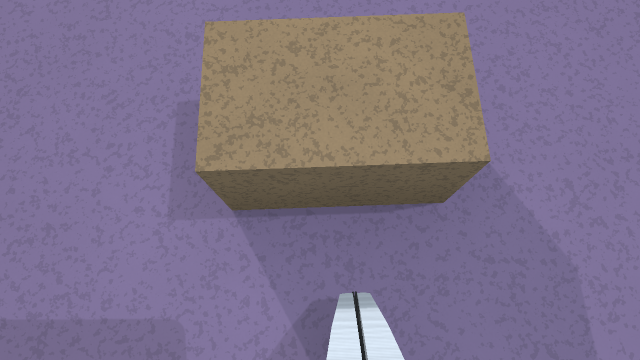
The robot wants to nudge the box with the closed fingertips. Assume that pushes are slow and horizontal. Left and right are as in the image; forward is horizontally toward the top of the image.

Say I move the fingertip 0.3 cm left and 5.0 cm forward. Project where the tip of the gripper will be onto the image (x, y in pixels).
(342, 160)

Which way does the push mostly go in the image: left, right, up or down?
up

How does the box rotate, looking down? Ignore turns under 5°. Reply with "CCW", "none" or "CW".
none
